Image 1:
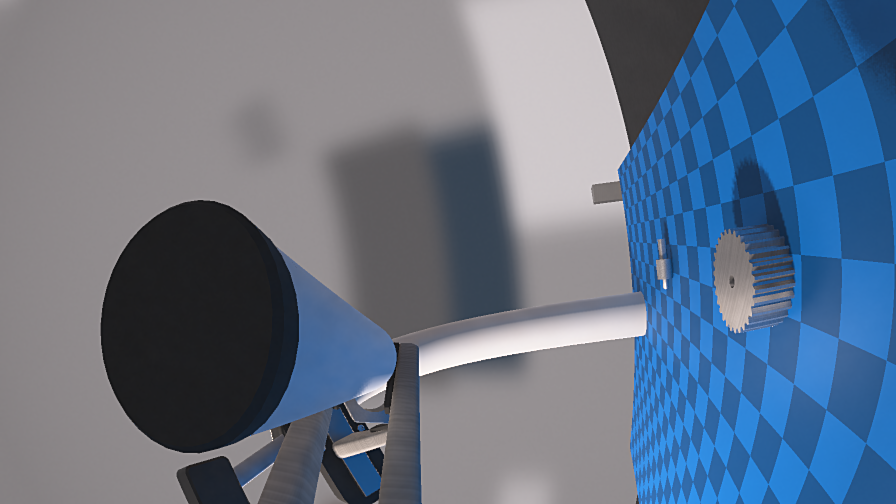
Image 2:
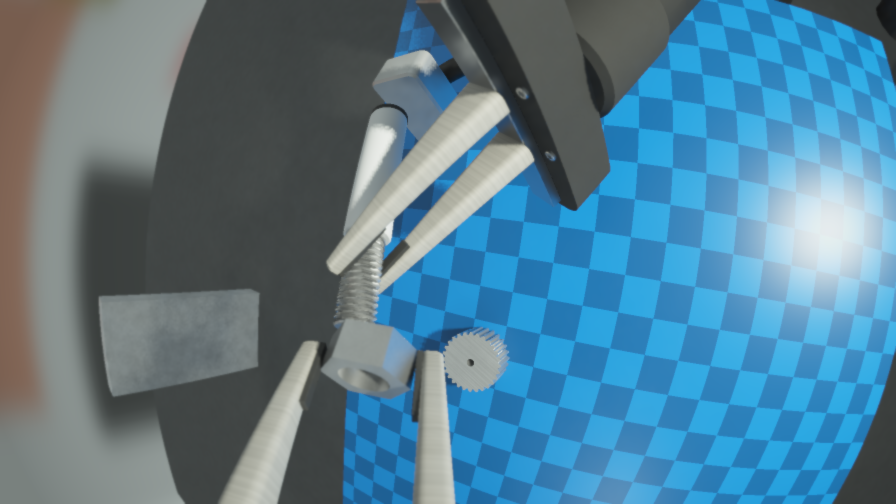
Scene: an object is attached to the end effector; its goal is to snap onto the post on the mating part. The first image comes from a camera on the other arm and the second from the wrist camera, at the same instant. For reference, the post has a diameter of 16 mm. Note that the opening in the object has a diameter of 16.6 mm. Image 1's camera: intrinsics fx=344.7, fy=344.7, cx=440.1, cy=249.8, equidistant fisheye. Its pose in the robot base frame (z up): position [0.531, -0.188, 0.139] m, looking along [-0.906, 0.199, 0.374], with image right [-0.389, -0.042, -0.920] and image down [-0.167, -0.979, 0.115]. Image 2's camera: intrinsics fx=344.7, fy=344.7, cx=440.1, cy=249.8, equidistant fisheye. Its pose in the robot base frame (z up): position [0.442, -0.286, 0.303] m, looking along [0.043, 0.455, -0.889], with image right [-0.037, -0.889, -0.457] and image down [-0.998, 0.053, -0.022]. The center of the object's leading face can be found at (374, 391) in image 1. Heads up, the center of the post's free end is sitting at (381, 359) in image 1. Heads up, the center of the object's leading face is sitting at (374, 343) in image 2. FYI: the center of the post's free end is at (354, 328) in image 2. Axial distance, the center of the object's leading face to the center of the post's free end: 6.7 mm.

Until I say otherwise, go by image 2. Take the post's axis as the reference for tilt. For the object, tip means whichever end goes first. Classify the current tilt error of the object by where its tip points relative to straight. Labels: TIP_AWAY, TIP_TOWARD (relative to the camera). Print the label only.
TIP_AWAY

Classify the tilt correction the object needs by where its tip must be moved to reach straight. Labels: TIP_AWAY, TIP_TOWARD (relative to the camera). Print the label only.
TIP_TOWARD

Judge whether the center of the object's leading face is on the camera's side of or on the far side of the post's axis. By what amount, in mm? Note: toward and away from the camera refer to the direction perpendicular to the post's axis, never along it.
Camera's side, 11.4 mm

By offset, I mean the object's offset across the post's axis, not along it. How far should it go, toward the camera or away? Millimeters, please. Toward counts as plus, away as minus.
-11.4 mm

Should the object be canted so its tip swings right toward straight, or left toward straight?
Left

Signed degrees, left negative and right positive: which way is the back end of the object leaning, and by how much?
-10°
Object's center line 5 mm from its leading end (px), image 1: (372, 391)
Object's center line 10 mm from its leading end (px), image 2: (366, 370)
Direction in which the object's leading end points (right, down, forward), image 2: [0.15, -0.70, 0.70]
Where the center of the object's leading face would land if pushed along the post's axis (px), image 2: (376, 323)
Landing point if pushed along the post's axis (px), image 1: (371, 393)

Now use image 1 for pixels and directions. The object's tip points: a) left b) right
b

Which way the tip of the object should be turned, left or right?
It should be turned to the left.
